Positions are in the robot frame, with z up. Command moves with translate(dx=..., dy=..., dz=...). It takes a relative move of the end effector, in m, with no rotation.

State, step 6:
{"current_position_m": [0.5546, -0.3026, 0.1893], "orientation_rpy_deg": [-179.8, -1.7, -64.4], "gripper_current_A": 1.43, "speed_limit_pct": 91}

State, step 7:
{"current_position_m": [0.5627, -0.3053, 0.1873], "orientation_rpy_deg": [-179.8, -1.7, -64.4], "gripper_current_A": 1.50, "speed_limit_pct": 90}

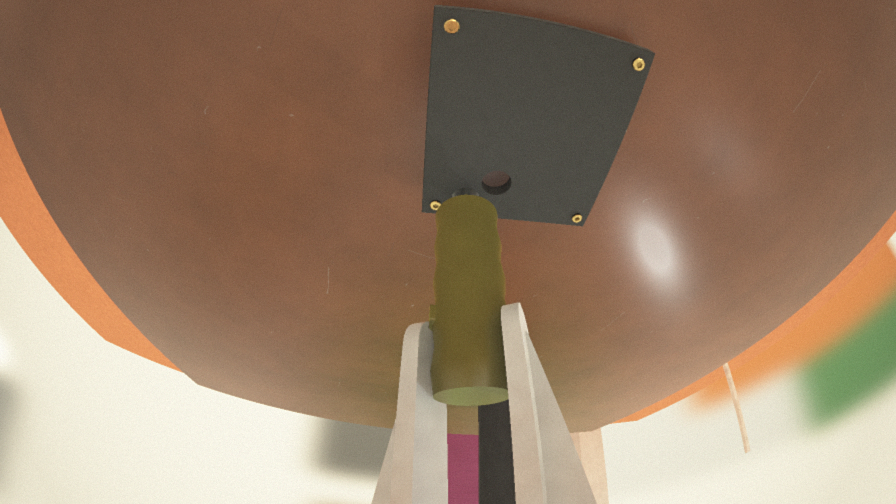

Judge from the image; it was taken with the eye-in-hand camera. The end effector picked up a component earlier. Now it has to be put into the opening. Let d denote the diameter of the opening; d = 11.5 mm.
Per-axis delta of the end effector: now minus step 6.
[0.0081, -0.0027, -0.0020]

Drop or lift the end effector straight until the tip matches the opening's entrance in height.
translate(dx=0.0000, dy=0.0000, dz=-0.0021)
